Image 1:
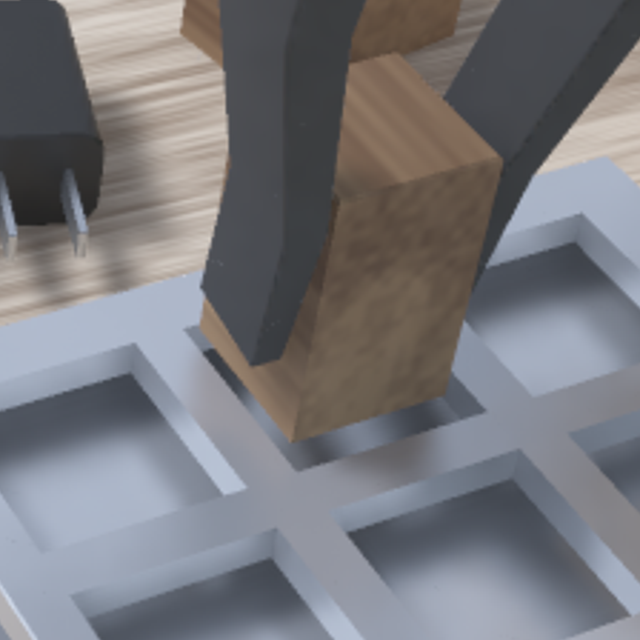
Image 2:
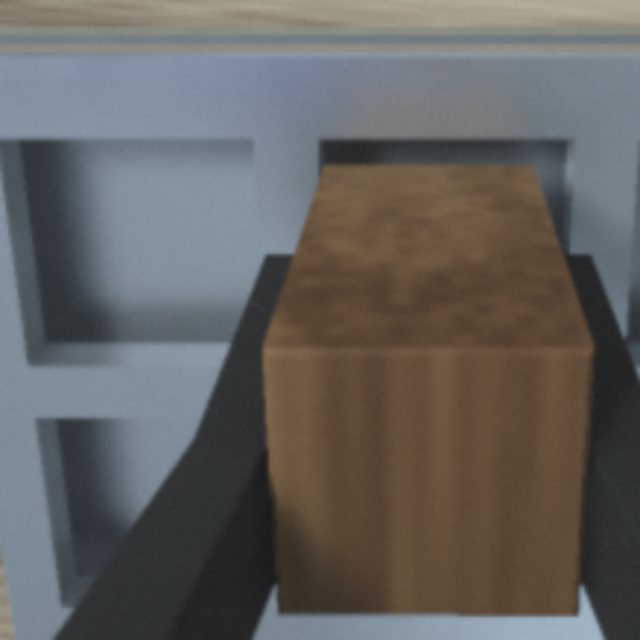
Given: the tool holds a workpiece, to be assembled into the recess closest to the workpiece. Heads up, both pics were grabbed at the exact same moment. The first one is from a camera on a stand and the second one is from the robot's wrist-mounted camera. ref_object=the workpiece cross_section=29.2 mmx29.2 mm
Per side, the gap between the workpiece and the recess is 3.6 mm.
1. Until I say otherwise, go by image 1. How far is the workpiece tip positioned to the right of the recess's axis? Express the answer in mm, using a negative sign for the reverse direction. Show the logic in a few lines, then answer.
Tip at (320, 364), recess at (333, 369)
Gap along the axis ≈ 1.8 mm
Pushed straight in, it lands at (318, 371)
Its miss has a component of 13.8 px to the left
Scale that way ≈ 6.16 px/mm
Offset = 13.8 / 6.16 = 2.2 mm
Final answer: -2.2

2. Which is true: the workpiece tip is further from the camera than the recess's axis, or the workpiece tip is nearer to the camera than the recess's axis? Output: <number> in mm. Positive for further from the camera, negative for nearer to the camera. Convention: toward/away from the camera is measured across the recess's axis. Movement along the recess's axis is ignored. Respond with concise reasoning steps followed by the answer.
Image 1: tip at (320, 364), recess at (333, 369)
Image 2: tip at (428, 259), recess at (445, 256)
Let g be the gap along the axis, d the offset away from image 1's camera, and s the offset to the right in image 1
s ≈ -2.2 mm
In image 1 it looks 0.5 mm out along the axis: 0.75 g + 0.66 d = 0.5
In image 2 it looks 0.2 mm out along the axis: 0.42 g - 0.67 d + 0.61 s = 0.2
Solving: g = 1.7 mm, d = -1.2 mm
Final answer: -1.2
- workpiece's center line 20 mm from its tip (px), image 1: (339, 271)
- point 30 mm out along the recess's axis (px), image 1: (362, 230)
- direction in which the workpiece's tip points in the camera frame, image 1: [-0.05, 0.76, 0.65]
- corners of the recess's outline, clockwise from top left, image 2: (317, 138), (575, 138), (564, 366), (325, 366)
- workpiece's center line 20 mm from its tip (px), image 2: (428, 328)
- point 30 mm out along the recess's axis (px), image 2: (450, 368)
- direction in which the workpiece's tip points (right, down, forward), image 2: [0.00, -0.28, 0.96]
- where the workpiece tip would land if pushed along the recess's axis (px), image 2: (428, 253)
